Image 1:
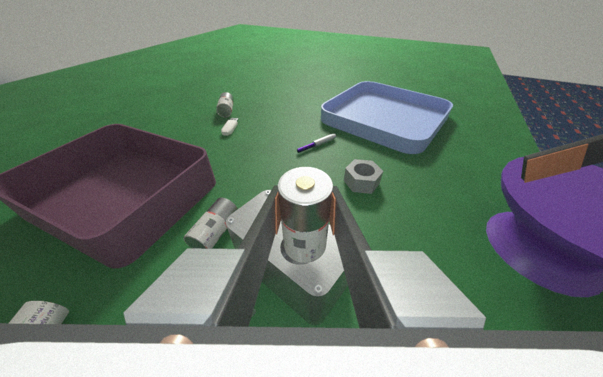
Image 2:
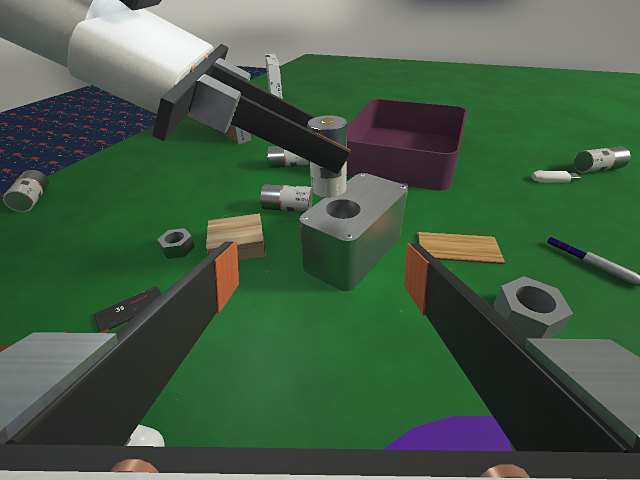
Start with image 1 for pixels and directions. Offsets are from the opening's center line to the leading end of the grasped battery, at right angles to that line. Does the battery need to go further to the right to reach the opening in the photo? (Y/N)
N
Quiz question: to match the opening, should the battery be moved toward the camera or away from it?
Away from it
